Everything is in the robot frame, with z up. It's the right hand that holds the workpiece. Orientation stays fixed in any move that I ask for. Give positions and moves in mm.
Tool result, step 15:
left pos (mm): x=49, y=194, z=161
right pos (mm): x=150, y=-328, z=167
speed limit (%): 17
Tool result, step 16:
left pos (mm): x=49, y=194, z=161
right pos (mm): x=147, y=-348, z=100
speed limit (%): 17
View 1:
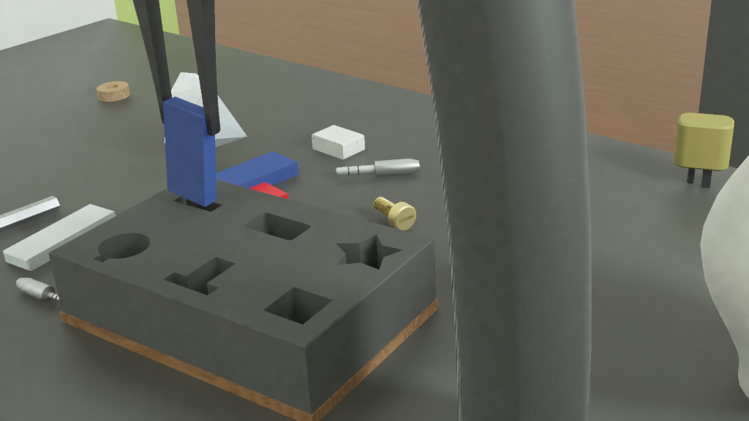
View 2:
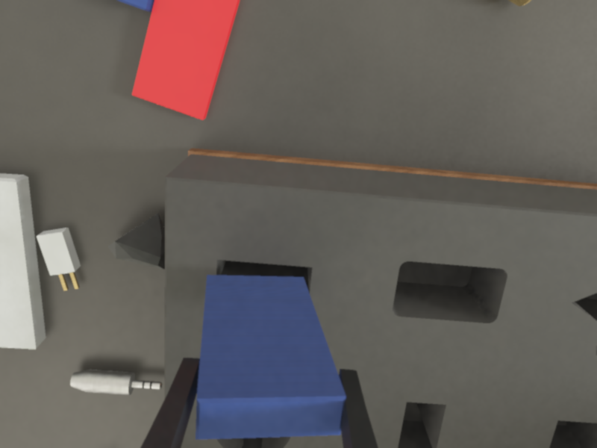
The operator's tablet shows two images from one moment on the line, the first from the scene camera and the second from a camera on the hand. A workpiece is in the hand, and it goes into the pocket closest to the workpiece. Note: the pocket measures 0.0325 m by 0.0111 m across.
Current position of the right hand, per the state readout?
x=147, y=-348, z=100
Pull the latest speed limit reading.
17%
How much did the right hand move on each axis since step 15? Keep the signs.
x=-3, y=-20, z=-67
